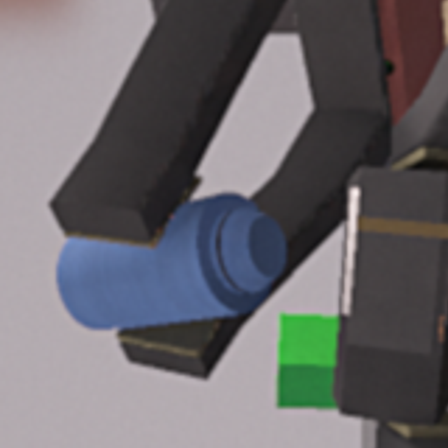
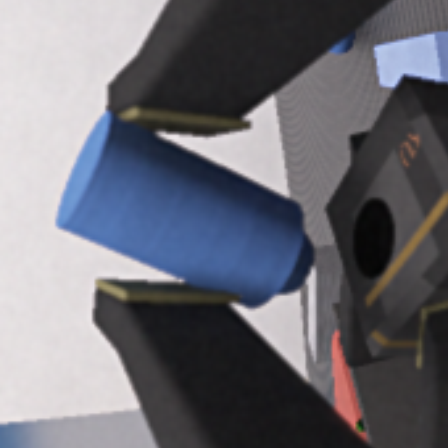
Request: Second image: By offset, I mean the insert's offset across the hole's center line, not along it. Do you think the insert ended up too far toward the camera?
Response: No

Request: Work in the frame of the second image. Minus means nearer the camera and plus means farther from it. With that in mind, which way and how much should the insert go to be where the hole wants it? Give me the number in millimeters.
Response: -1.2 mm

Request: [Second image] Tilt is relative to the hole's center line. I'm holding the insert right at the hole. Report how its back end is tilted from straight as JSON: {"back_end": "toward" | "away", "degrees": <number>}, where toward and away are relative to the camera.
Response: {"back_end": "toward", "degrees": 3}

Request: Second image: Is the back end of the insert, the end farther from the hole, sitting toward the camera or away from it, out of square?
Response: Toward the camera

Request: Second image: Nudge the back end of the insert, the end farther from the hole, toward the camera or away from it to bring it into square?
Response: Away from it

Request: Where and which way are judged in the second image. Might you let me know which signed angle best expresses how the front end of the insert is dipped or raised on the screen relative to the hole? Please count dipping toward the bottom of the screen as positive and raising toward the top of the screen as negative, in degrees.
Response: +19°

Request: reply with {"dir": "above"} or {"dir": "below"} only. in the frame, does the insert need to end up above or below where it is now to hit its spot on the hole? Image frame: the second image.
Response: {"dir": "above"}
